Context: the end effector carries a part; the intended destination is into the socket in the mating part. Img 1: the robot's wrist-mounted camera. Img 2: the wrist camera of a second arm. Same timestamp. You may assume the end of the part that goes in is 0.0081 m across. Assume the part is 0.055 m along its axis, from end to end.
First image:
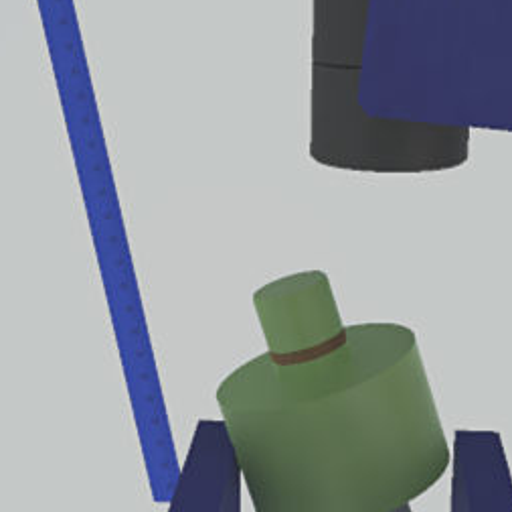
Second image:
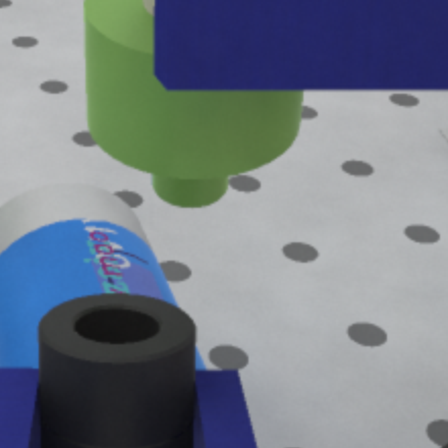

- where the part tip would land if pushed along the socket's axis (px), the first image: (290, 170)
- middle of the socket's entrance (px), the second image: (116, 323)
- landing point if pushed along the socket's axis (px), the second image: (187, 287)
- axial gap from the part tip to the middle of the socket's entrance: 11.8 mm
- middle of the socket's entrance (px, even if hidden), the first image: (388, 159)
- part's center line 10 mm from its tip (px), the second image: (192, 107)
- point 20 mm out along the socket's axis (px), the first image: (381, 341)
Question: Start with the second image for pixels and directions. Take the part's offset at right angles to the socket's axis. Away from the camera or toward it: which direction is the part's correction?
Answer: Toward the camera.
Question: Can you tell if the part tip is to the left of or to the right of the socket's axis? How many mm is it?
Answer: right, 7.5 mm
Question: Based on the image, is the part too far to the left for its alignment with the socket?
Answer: No
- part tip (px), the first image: (288, 284)
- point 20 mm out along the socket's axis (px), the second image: (116, 138)
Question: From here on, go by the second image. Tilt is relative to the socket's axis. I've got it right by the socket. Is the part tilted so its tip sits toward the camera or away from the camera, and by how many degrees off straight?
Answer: Tip away from the camera, 18°
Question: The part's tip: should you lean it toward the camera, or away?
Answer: toward
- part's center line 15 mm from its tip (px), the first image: (331, 416)
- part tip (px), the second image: (189, 186)
